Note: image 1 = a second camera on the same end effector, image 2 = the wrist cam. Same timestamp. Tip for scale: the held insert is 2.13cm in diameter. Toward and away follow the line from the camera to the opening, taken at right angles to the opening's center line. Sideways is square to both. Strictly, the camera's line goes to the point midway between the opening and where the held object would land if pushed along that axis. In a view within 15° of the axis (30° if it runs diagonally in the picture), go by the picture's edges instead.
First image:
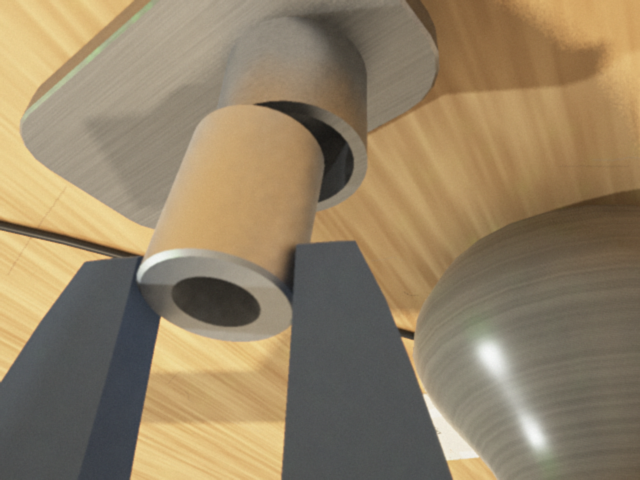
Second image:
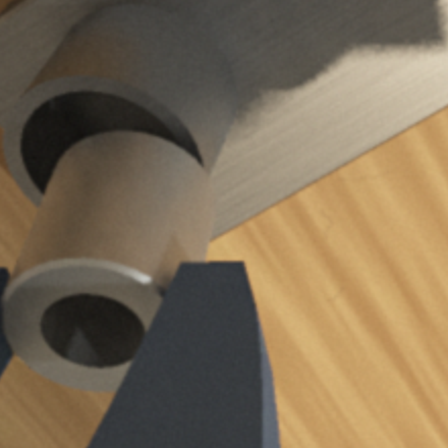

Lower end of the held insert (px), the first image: (257, 158)
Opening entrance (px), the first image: (288, 163)
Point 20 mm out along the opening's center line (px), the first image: (277, 262)
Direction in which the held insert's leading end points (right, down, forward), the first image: [0.13, -0.77, 0.62]
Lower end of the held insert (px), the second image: (135, 197)
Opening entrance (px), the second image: (104, 162)
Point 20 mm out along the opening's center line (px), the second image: (55, 248)
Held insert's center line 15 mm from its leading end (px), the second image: (113, 266)
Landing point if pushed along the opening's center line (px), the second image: (140, 187)
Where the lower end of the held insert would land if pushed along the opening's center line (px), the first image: (259, 147)
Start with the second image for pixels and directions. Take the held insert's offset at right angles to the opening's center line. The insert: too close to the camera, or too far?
Too far
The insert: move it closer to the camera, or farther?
Closer
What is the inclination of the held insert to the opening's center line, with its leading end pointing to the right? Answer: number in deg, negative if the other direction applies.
-5
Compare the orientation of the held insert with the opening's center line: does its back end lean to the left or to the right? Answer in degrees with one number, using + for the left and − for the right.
-5
